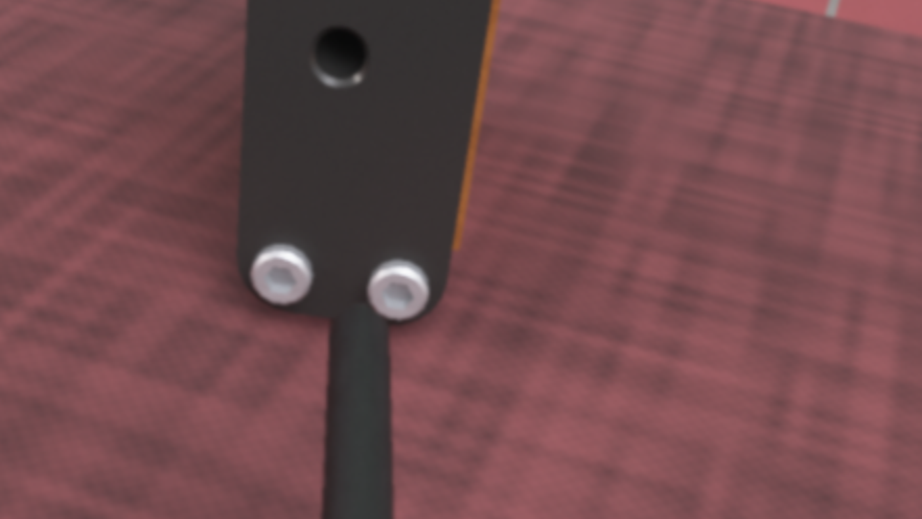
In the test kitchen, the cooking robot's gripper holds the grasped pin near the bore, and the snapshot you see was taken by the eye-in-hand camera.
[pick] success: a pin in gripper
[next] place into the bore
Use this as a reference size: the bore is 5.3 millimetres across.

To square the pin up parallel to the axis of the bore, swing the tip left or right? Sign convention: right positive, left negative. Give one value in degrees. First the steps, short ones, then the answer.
Tip at (359, 313)
20 mm back along its center line: (358, 460)
If it were straight, that would be at (333, 459)
The difference has a component of 24.7 px right
At about 13.8 px/mm, that's 24.7 / 13.8 = 1.8 mm
Its tail end leans asin(1.8 / 20) = 5° that way, so its tip points left
=> 5
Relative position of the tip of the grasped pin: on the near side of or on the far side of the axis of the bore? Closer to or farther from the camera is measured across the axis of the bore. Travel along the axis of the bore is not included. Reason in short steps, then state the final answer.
Tip at (359, 313), bore at (339, 57)
Gap along the axis ≈ 39.2 mm
Pushed straight in, it lands at (394, 120)
Its miss has a component of 48.3 px to the far side
Scale that way ≈ 9.17 px/mm
Offset = 48.3 / 9.17 = 5.3 mm
=> far side
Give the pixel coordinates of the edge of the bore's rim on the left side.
(314, 50)
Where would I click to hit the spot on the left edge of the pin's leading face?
(347, 311)
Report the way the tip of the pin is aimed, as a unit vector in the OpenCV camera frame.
[0.01, -0.64, 0.77]
